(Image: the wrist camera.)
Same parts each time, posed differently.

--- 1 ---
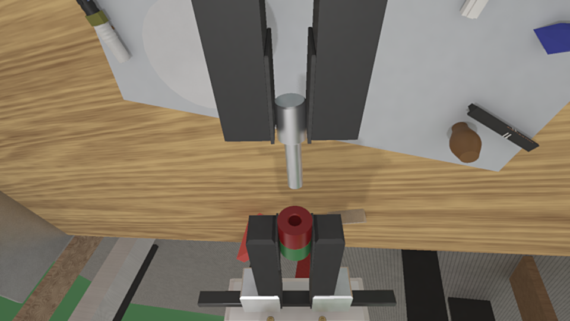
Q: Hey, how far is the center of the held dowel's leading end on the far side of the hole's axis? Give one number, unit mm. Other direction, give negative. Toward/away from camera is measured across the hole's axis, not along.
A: -4.4
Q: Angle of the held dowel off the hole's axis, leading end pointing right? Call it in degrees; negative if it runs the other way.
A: +2
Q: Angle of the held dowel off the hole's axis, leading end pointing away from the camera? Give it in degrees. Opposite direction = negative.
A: -5
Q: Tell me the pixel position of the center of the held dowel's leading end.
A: (295, 183)

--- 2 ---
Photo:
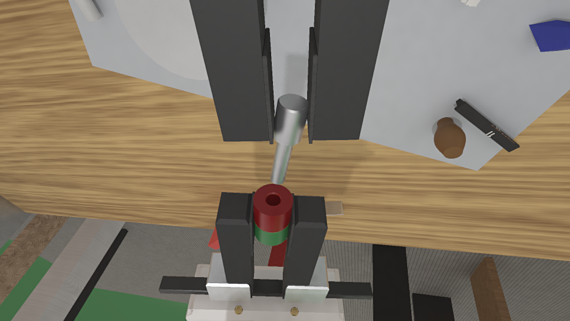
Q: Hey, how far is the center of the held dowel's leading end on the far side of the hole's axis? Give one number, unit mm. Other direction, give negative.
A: +1.2
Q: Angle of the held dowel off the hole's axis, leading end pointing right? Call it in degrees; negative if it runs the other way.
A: -5
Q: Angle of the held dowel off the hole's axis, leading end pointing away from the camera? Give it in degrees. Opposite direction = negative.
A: -1
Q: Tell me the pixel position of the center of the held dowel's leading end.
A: (277, 178)

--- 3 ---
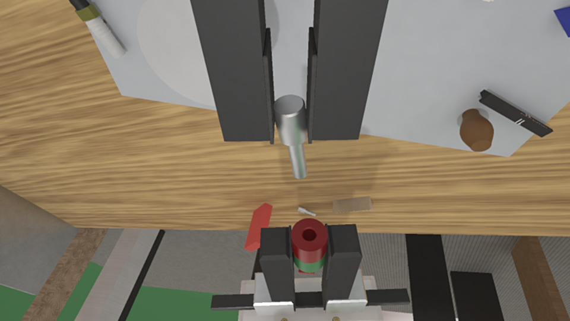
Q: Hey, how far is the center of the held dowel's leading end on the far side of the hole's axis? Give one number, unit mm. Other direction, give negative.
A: +9.9
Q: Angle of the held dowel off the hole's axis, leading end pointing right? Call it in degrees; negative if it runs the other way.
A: +5
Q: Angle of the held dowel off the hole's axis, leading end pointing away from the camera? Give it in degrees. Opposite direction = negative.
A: +3
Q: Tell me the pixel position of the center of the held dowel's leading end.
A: (300, 172)

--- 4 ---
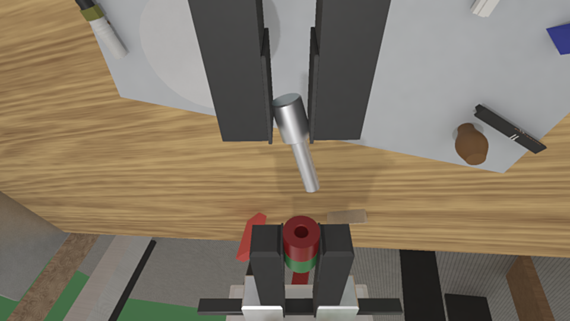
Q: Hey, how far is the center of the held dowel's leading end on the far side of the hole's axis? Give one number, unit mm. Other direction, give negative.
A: +0.9
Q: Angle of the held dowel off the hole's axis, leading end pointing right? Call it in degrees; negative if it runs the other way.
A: +17
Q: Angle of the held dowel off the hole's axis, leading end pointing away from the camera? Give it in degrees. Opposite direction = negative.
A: -12
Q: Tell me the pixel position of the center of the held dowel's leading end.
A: (312, 187)

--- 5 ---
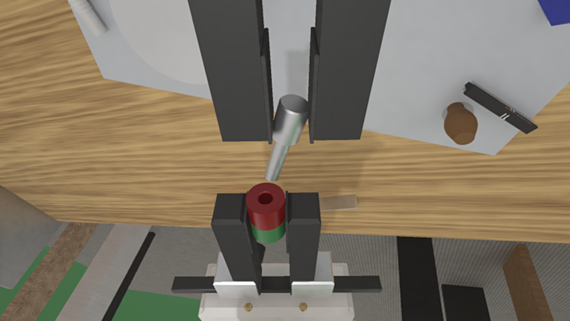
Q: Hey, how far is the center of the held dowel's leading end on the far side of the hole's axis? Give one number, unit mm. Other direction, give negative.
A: +0.7
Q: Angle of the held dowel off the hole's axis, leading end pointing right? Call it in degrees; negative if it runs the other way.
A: -15
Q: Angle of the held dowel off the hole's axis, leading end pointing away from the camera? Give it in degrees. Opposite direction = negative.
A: +3
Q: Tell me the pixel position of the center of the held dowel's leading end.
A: (271, 175)

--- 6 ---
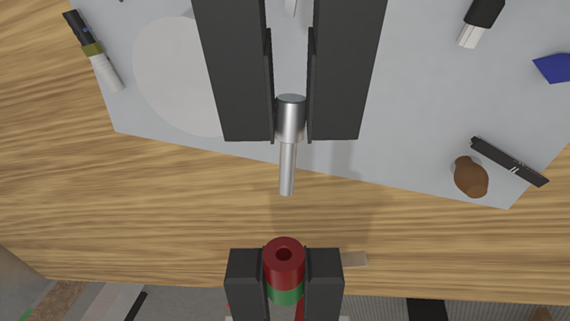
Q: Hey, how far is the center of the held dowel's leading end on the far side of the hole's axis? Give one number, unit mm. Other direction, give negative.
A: +9.3
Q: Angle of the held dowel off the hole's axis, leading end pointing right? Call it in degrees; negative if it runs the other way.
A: -4
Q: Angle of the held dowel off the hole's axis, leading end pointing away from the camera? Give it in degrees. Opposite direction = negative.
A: -7
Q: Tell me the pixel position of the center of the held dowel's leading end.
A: (285, 191)

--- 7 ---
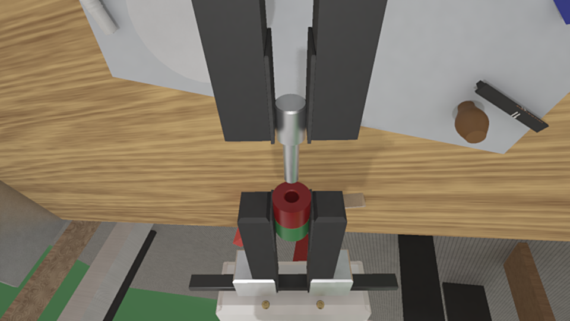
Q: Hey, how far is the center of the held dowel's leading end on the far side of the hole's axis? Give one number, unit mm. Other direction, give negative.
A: 0.0
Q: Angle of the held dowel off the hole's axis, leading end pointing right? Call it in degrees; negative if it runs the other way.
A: 0
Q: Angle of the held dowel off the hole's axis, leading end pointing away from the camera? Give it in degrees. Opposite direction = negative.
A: 0
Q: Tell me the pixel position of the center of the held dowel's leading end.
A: (291, 177)
